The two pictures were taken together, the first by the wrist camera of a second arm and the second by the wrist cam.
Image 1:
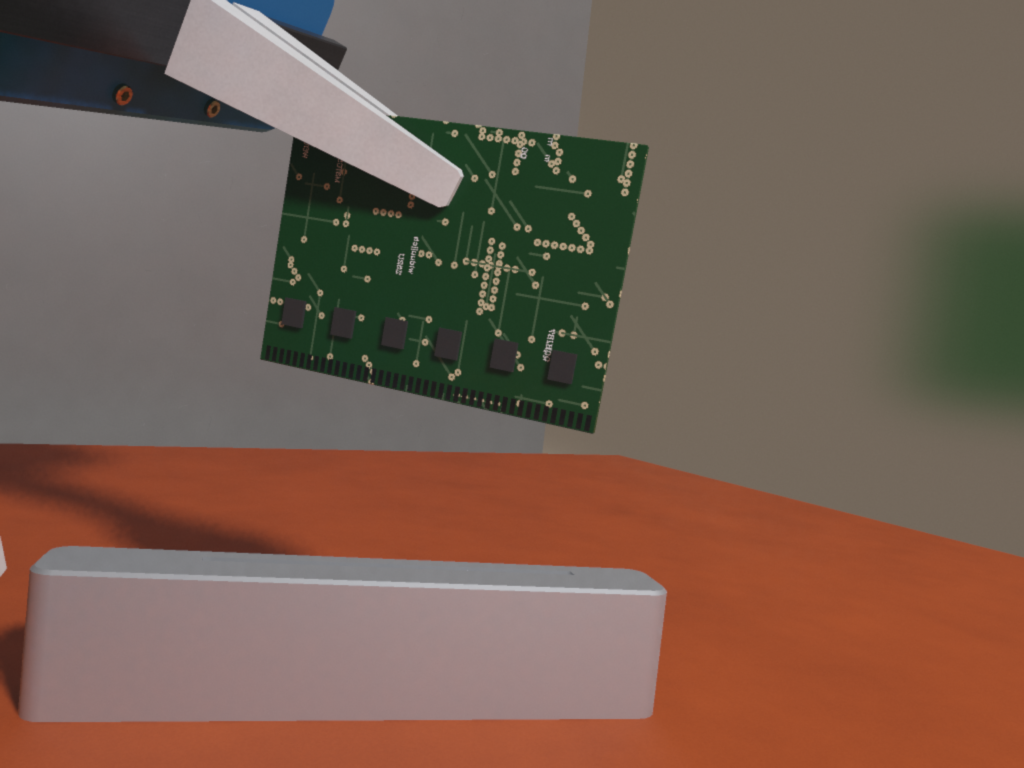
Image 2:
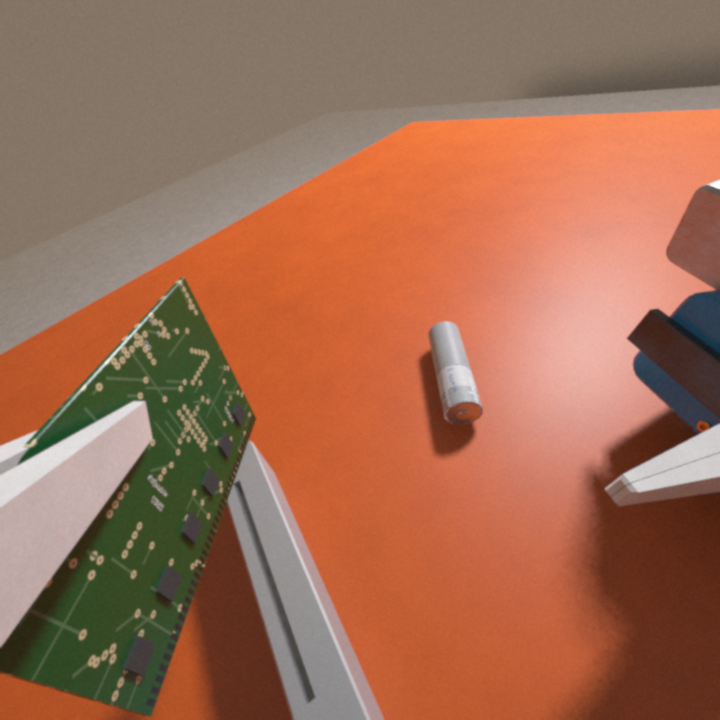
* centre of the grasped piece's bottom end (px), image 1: [417, 394]
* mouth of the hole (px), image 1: [397, 566]
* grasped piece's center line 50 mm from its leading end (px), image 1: [452, 184]
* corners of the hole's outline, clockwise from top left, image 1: [206, 556], [568, 571], [571, 574], [204, 560]
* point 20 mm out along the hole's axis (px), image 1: [405, 484]
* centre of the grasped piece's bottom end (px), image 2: [217, 523]
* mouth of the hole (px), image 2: [265, 567]
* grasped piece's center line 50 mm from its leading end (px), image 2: [129, 419]
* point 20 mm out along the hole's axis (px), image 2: [244, 550]
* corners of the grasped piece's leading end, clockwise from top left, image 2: [251, 422], [255, 422], [156, 703], [150, 703]
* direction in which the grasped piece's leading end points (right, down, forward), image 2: [0.16, 0.77, 0.62]
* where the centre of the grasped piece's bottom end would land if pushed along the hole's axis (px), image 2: [266, 566]
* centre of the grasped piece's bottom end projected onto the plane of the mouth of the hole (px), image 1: [399, 566]
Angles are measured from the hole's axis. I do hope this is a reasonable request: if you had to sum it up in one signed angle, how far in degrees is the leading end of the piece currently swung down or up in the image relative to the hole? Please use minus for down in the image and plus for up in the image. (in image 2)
-5°
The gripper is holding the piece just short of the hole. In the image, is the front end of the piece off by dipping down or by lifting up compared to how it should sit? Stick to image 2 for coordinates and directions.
down
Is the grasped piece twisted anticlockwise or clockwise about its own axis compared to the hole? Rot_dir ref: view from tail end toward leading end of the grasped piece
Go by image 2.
clockwise
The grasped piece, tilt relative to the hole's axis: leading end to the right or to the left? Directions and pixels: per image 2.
left
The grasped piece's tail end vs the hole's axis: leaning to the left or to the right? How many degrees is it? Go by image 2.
right, 2°
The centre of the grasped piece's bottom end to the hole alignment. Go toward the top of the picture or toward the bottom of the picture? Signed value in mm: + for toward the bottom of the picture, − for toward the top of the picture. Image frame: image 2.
+0.6
